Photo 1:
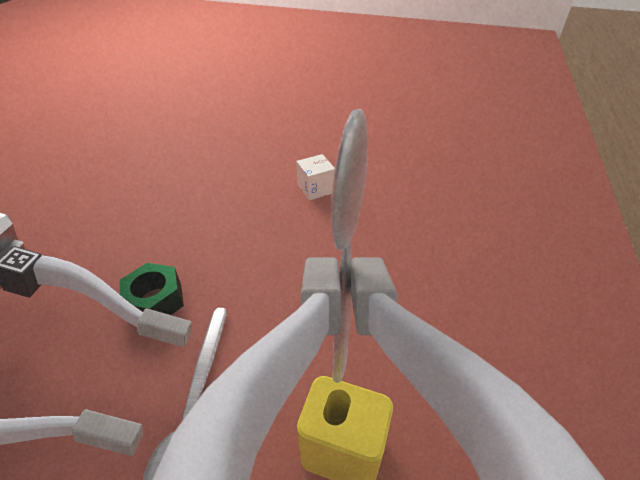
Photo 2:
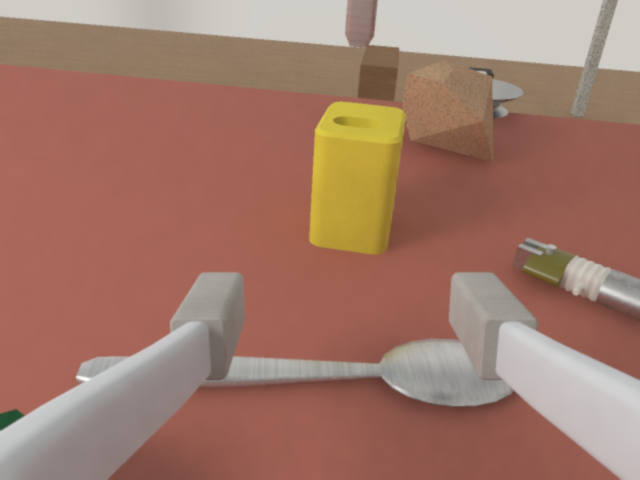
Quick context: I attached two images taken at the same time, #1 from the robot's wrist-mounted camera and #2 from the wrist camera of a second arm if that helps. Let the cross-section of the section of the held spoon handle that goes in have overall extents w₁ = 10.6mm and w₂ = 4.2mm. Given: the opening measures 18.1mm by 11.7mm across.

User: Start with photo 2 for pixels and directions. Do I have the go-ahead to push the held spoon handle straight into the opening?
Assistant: Yes. It's lined up and straight, so push it straight in.
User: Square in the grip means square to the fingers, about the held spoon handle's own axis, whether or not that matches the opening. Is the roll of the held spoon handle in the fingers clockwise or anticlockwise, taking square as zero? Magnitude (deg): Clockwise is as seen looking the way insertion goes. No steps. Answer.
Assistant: 18.7° clockwise
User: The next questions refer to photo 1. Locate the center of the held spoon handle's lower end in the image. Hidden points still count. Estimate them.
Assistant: x=339, y=376
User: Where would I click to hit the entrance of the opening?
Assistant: x=337, y=406
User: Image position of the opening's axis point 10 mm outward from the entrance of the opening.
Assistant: x=337, y=397
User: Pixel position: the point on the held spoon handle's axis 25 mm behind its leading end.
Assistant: x=341, y=346
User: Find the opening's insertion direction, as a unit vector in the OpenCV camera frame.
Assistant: [0.00, 0.72, 0.69]
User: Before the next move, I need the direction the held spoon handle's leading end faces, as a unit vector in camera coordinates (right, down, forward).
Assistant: [0.00, 0.72, 0.69]
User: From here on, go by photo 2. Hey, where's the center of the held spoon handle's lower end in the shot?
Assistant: x=358, y=46
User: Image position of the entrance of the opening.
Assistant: x=356, y=122
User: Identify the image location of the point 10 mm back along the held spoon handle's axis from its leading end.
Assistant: x=361, y=17
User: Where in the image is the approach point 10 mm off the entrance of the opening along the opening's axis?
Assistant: x=358, y=96
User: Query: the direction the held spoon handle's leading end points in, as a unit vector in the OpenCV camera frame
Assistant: [-0.06, 0.86, 0.50]
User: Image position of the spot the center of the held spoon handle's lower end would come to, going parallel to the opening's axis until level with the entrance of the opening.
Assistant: x=351, y=121
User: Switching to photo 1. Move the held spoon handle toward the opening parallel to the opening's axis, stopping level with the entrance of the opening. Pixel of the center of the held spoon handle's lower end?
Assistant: x=337, y=403
